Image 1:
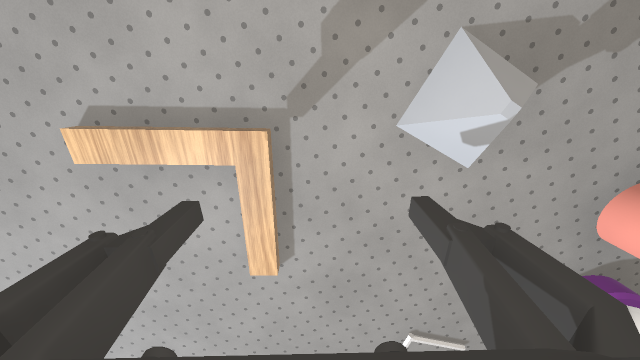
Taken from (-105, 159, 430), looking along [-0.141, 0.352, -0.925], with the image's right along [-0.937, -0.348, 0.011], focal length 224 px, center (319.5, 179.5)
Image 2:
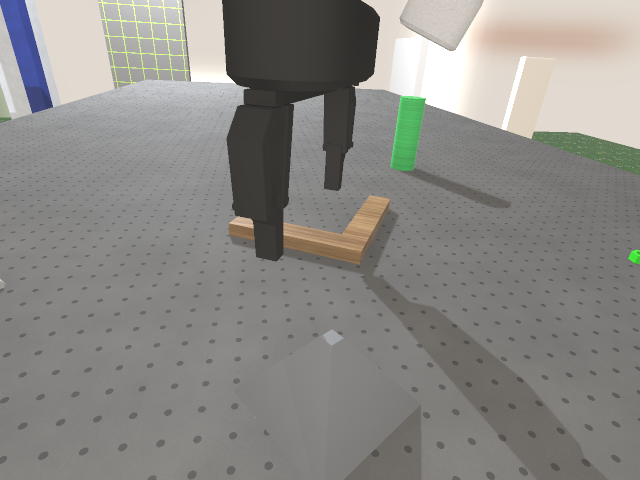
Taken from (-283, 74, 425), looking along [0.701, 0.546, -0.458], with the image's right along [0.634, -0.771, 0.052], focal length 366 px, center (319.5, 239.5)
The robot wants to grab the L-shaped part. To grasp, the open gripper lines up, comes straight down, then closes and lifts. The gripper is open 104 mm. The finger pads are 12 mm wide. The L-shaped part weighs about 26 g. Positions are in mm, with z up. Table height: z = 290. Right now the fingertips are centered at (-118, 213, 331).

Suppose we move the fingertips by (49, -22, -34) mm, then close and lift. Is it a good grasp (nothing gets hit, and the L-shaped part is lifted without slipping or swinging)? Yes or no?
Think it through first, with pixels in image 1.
Open fingertips: (148, 124) and (330, 120)
Their height above the table: 7 mm
Way in: a finger hits the L-shaped part at (132, 134).
Answer: No

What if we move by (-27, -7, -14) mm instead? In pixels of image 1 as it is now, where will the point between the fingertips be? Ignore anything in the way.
(357, 200)
